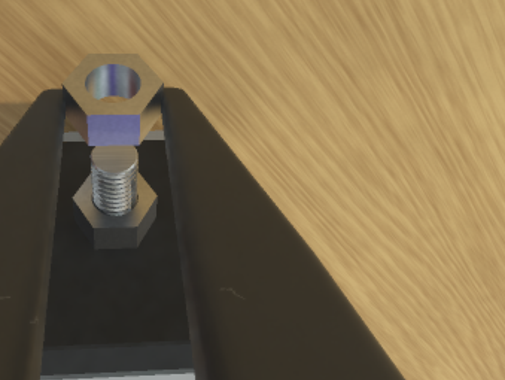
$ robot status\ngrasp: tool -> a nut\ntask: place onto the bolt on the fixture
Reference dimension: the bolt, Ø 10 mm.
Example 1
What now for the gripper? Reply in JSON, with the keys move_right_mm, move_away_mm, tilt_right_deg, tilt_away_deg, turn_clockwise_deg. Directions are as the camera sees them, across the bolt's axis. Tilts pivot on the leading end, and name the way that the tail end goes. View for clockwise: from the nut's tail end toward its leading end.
{"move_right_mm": 0.0, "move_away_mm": 0.0, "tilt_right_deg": 0, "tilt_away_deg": 0, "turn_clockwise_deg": 0}
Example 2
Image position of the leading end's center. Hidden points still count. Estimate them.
(113, 114)
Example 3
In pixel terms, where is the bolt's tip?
(114, 155)
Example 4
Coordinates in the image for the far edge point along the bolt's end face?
(114, 137)
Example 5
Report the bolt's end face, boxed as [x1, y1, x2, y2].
[90, 137, 137, 173]
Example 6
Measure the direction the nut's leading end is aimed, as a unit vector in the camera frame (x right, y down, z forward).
[-0.05, 0.68, 0.73]
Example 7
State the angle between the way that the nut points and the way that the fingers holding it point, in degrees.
72°
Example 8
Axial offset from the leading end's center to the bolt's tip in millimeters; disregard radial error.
12.1 mm
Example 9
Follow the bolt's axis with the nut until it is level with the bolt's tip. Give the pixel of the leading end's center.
(114, 155)
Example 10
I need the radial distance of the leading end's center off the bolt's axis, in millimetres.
0.0 mm
